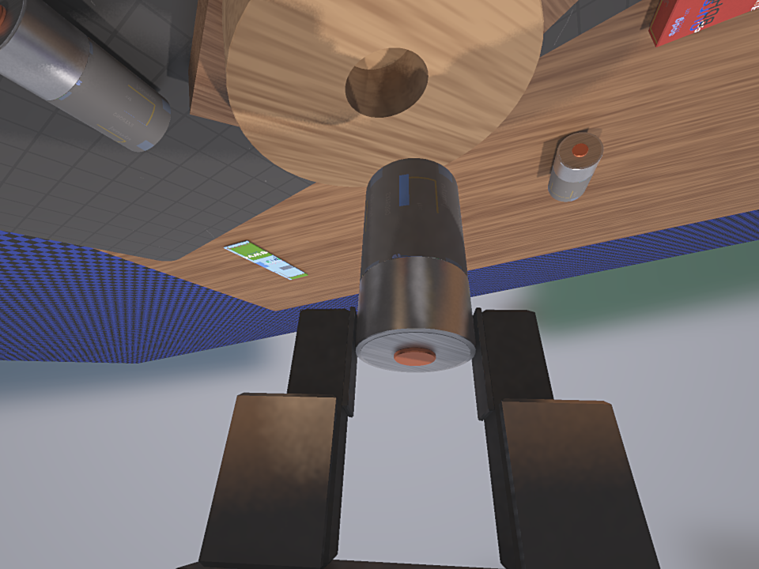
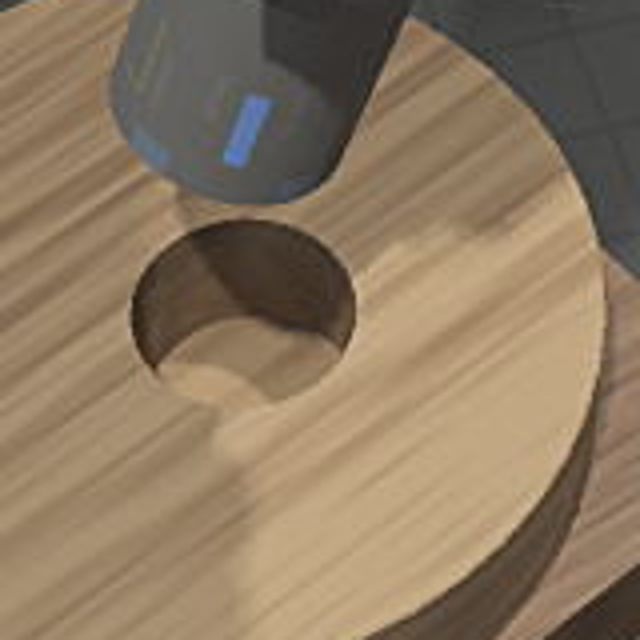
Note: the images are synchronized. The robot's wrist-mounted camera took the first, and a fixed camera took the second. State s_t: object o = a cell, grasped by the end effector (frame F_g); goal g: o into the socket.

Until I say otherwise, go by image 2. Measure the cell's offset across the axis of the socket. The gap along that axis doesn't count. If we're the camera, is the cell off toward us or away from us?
toward us
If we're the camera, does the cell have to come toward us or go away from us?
away from us
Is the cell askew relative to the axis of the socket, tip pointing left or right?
Left
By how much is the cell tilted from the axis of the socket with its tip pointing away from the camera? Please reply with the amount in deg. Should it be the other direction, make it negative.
-4.1
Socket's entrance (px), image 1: (386, 86)
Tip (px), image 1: (411, 195)
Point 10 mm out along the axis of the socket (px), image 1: (391, 107)
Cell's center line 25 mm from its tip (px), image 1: (412, 250)
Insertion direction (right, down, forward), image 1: [-0.16, -0.96, 0.25]
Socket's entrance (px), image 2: (243, 311)
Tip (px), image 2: (227, 113)
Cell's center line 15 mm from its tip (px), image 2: (258, 37)
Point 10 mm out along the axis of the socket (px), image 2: (239, 273)
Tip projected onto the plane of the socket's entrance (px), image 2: (247, 315)
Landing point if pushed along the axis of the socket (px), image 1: (388, 84)
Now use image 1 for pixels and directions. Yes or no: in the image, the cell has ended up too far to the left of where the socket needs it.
No
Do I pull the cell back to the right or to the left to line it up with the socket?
left
